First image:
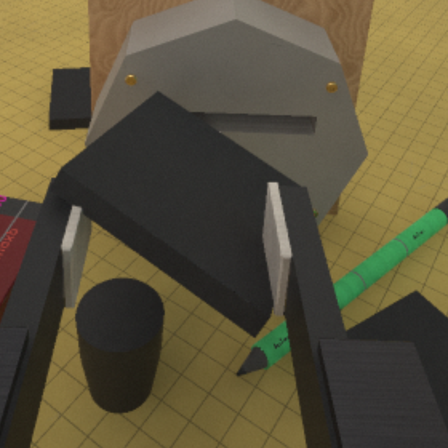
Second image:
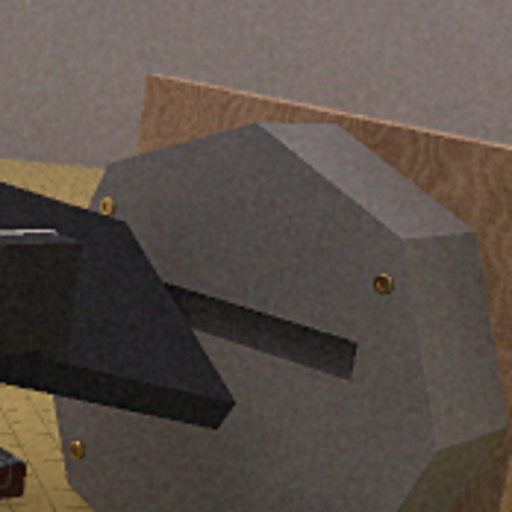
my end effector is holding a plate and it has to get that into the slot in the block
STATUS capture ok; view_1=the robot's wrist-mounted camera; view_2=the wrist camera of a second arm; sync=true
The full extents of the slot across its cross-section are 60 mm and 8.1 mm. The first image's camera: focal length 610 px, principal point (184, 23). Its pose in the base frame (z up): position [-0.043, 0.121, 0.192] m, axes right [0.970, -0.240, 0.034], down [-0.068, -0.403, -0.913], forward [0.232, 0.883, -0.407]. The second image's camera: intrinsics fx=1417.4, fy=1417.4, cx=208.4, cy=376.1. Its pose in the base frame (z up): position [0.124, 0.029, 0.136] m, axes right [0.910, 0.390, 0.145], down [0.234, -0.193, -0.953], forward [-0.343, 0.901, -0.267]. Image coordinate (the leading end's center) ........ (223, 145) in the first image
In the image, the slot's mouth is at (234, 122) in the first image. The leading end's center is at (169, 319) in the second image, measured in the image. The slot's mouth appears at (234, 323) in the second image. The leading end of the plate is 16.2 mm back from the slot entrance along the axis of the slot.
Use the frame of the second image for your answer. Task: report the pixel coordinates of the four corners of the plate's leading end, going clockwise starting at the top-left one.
(126, 222), (237, 403), (217, 430), (110, 247)
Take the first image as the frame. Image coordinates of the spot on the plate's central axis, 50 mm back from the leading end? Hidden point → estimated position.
(182, 209)
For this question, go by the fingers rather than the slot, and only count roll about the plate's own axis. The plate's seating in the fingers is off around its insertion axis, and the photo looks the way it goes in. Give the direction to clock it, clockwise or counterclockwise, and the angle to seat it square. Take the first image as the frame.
counterclockwise, 28°
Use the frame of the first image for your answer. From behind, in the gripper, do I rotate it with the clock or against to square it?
against
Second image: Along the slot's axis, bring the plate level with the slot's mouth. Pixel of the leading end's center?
(217, 312)
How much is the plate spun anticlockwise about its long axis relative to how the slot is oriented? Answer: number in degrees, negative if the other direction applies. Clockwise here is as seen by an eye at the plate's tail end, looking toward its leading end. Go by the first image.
-26
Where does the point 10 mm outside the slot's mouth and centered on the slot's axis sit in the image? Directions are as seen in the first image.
(236, 138)
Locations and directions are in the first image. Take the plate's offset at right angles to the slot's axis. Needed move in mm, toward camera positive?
-1.8 mm
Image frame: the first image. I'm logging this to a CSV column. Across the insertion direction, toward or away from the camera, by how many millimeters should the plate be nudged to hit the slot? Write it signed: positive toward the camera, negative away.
-1.8
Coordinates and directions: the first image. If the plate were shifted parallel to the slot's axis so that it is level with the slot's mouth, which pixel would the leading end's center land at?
(221, 119)
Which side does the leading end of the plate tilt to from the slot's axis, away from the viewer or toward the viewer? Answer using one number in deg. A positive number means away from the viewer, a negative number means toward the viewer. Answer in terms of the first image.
16
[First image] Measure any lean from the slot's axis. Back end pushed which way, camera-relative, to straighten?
Away from the camera.
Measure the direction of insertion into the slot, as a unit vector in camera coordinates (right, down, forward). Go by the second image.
[0.61, -0.13, 0.78]
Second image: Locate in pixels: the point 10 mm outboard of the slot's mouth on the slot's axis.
(205, 328)
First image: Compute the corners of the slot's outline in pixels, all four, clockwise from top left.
(153, 110), (317, 116), (314, 135), (153, 129)
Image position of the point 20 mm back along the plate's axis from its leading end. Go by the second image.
(90, 298)
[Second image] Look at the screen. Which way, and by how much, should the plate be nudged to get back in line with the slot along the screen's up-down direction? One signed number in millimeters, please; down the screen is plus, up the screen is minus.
+2.9 mm
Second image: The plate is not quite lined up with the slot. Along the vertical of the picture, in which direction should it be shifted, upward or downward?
Downward
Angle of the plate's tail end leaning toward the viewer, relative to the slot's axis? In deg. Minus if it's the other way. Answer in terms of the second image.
-10
